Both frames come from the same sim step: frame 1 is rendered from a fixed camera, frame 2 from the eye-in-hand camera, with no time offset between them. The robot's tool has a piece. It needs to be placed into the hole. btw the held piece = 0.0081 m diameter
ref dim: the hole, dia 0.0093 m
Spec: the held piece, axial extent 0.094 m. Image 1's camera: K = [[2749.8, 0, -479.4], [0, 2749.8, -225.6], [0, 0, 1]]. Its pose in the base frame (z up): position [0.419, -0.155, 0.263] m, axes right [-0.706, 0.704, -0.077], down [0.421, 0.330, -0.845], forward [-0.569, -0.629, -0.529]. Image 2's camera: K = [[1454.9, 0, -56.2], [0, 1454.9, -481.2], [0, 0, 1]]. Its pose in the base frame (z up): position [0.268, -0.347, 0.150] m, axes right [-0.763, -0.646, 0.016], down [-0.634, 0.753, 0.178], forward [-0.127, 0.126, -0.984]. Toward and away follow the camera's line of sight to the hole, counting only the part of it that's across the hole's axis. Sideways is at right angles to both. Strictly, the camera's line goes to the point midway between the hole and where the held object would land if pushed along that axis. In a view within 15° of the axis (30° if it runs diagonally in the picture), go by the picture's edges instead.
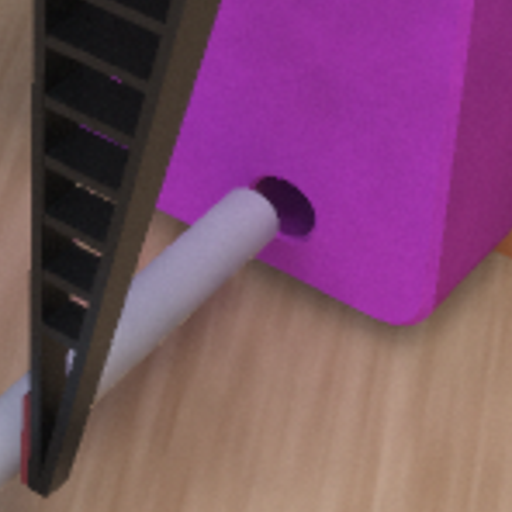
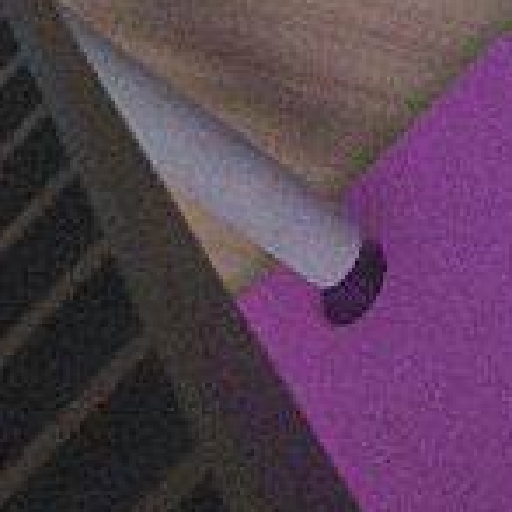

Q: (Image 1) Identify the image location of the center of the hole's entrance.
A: x=281, y=209
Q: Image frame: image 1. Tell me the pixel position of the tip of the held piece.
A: x=251, y=215
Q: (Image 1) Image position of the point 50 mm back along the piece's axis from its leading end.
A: x=30, y=415
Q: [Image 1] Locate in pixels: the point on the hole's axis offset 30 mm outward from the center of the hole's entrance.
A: x=151, y=330
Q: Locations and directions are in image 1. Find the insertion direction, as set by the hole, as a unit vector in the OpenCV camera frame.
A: [0.71, -0.42, 0.57]
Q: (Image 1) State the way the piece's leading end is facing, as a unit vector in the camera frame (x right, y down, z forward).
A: [0.69, -0.39, 0.61]
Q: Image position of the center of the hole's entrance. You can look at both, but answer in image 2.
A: x=349, y=278
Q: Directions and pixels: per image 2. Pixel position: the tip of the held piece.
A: x=332, y=248
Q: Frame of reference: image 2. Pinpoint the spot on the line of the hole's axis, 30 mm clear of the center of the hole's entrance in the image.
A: x=138, y=113
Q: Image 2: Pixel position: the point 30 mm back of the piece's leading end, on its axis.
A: x=116, y=94
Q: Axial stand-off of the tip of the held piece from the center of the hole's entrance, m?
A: 0.0045 m
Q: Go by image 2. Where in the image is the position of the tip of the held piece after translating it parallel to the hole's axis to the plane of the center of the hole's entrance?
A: x=363, y=272
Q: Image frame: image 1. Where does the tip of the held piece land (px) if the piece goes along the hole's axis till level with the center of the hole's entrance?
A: x=270, y=198
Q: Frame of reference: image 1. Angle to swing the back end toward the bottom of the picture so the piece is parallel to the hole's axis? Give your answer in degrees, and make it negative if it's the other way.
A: 0
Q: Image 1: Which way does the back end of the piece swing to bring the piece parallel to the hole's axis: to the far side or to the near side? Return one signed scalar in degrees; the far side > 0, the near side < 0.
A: 3
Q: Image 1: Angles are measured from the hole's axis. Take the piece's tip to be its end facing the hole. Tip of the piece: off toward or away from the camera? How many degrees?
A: Away, 3°
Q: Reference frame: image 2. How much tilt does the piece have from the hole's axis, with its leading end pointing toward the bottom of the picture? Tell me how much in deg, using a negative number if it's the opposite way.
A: -2
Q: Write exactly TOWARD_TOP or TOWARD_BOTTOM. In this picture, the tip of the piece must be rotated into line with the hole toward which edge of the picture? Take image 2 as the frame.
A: TOWARD_BOTTOM
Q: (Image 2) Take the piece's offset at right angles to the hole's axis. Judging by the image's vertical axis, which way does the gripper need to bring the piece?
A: Down
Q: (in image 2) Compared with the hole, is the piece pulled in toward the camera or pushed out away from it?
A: Pulled in
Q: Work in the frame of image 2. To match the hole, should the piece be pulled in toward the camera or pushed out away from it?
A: Pushed out
